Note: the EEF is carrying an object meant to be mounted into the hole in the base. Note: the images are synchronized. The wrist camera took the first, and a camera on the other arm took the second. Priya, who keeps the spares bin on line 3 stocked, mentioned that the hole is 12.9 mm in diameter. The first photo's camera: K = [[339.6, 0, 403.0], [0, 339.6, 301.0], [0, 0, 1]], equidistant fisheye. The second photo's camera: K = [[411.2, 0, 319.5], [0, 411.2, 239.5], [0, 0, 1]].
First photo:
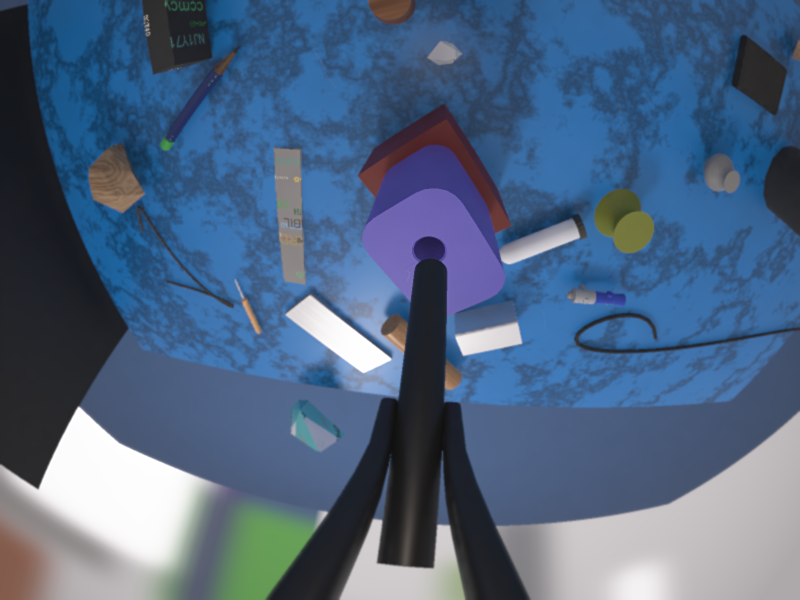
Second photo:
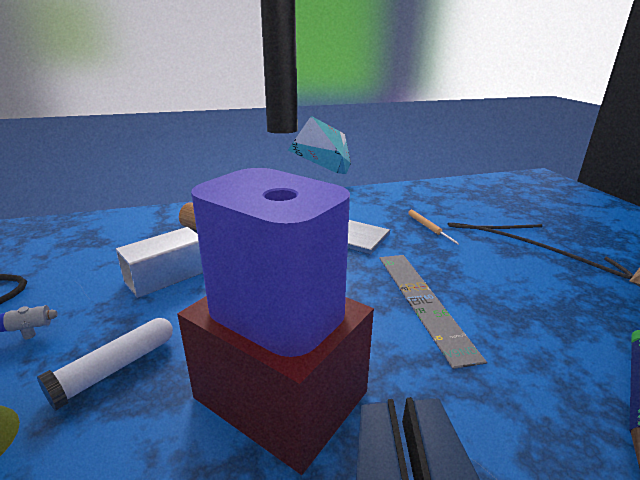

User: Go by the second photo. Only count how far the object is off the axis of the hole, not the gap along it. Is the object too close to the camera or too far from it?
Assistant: Too close

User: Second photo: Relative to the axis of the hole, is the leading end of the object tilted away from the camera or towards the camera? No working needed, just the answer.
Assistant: Towards

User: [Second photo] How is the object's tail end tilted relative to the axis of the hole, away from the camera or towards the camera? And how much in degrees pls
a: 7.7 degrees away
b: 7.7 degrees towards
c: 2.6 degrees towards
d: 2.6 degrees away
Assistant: d
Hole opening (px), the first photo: (429, 251)
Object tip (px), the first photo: (430, 271)
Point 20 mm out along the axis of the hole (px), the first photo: (427, 281)
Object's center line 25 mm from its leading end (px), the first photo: (426, 330)
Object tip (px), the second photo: (282, 130)
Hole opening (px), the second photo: (280, 194)
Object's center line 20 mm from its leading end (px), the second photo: (280, 68)
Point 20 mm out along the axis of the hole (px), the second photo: (278, 144)
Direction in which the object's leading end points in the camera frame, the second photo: [0.00, 0.91, 0.42]
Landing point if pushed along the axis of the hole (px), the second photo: (285, 203)
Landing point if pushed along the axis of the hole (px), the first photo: (432, 229)
